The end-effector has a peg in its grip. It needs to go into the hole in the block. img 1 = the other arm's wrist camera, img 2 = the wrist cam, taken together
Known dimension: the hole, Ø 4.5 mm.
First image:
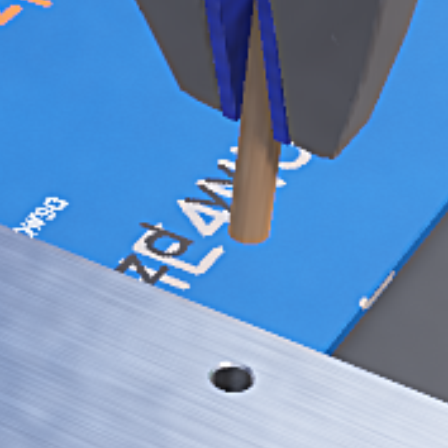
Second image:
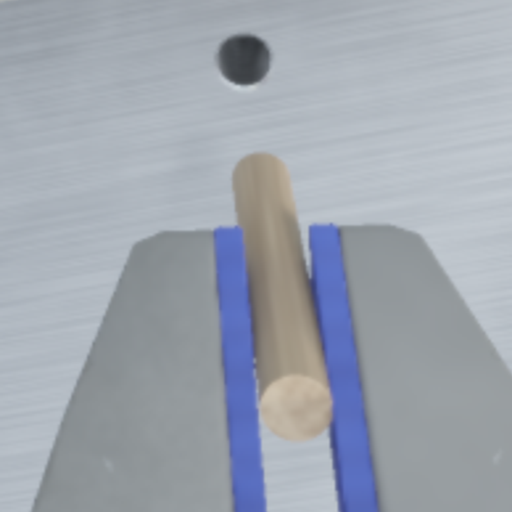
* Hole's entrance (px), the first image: (232, 377)
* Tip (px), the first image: (248, 231)
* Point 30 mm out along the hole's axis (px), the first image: (259, 144)
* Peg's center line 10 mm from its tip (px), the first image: (259, 148)
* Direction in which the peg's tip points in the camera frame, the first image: [-0.01, 0.68, 0.74]
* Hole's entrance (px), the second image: (244, 62)
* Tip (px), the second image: (260, 179)
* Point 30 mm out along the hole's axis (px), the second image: (271, 254)
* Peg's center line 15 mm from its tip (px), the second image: (278, 292)
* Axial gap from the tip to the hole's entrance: 19.6 mm
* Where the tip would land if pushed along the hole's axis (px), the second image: (244, 63)
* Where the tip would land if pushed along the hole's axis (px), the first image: (231, 377)
